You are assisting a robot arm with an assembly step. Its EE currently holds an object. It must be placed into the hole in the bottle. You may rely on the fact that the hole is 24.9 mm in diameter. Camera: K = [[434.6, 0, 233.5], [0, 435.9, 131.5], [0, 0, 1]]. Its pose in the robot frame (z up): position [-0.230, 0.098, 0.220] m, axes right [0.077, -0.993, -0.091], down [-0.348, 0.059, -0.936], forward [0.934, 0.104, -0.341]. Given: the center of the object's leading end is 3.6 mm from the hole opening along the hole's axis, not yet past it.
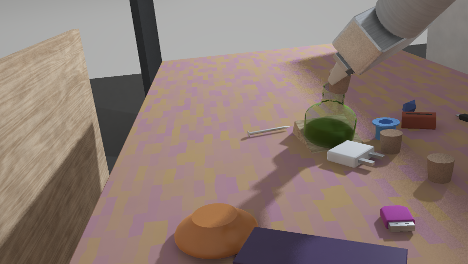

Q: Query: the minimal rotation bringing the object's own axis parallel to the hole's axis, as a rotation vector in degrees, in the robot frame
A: [0, -2, 0]
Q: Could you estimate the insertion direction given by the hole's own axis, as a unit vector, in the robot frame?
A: [0.30, 0.08, -0.95]
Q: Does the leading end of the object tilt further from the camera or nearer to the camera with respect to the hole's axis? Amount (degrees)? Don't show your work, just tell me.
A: Nearer, 2 degrees
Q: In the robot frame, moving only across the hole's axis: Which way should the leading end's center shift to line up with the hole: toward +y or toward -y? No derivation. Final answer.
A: +y
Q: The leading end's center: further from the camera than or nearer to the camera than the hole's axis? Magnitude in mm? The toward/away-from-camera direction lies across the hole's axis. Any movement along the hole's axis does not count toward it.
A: Can't tell exactly from this view: somewhere between 15 mm nearer and 4 mm nearer. A closer look or another angle would help.
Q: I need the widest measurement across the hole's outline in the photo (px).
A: 21 px
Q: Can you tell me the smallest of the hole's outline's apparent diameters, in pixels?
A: 11 px
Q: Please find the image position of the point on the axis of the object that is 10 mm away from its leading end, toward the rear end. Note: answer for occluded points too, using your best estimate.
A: (339, 82)
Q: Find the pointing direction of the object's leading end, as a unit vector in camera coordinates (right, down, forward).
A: [0.02, 0.82, 0.58]
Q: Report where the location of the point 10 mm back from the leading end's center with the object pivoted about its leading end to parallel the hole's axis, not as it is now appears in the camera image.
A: (339, 82)
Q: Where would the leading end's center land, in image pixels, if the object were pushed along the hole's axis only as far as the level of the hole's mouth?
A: (337, 92)
